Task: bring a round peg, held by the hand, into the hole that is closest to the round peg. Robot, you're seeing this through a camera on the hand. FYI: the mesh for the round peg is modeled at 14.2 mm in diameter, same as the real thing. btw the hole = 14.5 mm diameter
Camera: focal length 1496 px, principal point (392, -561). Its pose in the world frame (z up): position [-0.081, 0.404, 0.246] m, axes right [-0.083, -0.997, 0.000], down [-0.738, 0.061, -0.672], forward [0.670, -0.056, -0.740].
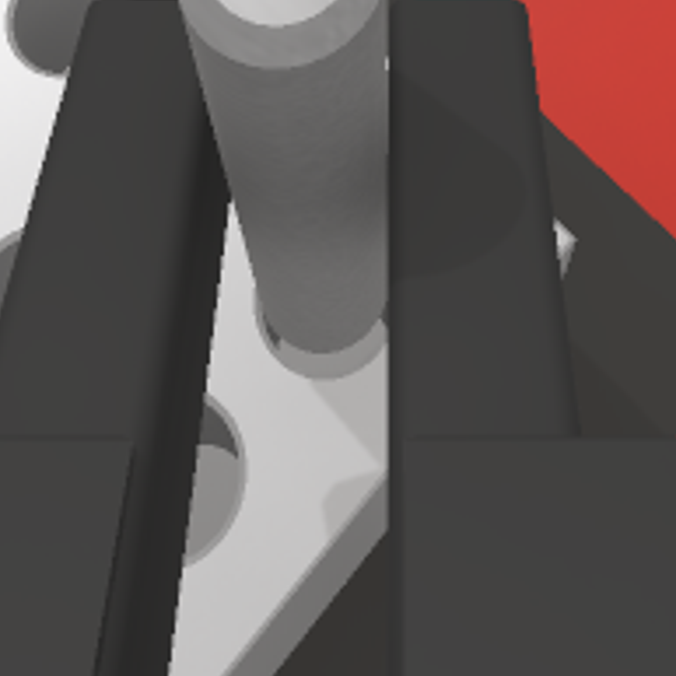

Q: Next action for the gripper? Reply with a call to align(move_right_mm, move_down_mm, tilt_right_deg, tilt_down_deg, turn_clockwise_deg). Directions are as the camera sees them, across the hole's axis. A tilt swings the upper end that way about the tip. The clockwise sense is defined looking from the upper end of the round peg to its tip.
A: align(0.0, -0.1, 0, 0, 0)

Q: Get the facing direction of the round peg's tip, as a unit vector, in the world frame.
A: [0.00, 0.00, -1.00]
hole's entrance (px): (326, 296)
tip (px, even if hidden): (324, 282)
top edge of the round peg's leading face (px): (325, 230)
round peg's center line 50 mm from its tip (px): (303, 129)
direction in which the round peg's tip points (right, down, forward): [0.00, 0.67, 0.74]
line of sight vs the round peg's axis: 13°

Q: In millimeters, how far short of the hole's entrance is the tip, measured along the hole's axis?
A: Hard to tell when looking along the axis: probably 0 to 19 mm. A look from the side would help.
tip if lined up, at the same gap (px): (324, 281)
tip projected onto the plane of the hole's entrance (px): (326, 297)
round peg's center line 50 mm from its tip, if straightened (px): (304, 129)
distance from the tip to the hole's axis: 0 mm
